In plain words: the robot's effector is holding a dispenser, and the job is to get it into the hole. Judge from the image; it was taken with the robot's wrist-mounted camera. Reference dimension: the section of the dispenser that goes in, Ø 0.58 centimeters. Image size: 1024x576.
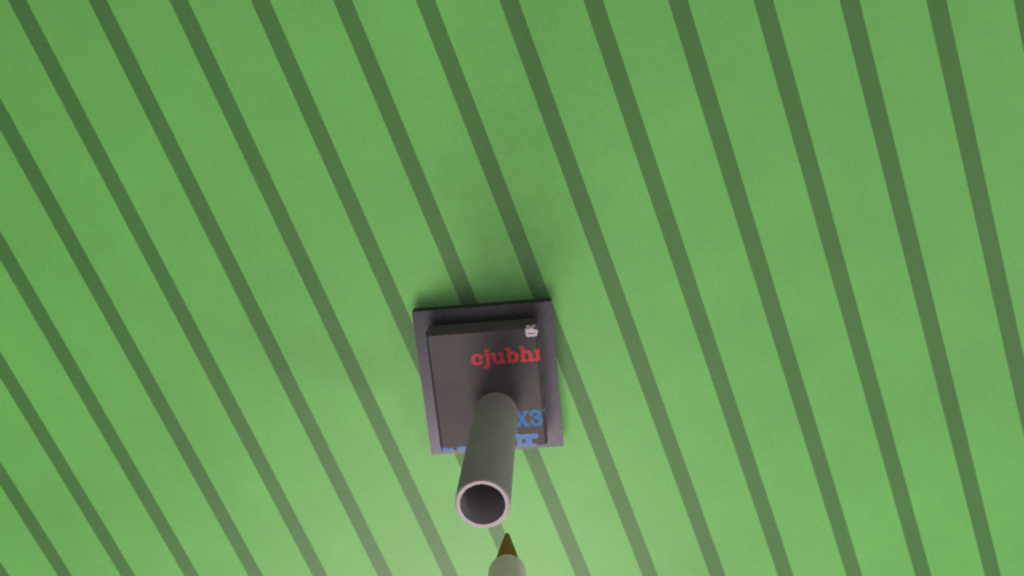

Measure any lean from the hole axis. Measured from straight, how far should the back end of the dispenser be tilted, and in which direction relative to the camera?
20°, away from the camera

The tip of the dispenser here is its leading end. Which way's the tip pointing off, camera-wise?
Away from the camera.

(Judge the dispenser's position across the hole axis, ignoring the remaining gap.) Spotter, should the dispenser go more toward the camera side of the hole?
Yes

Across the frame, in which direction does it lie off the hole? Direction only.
right

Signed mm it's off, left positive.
-6.4 mm

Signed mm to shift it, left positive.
6.4 mm
